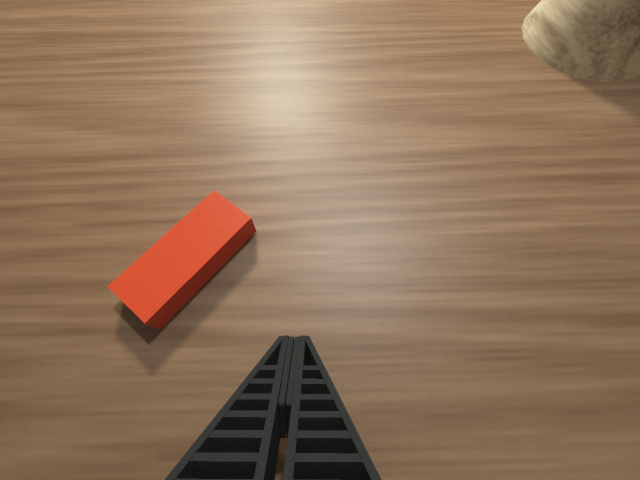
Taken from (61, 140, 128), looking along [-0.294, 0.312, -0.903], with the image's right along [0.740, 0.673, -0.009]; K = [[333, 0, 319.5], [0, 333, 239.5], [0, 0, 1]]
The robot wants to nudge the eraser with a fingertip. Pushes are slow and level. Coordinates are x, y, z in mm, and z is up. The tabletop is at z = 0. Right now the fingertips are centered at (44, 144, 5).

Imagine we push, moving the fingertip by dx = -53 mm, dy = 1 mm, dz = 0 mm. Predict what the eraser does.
It slides, and turns counterclockwise by about 20° (seen from above).

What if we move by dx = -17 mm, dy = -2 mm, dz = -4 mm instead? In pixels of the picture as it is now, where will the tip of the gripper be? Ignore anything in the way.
(260, 325)
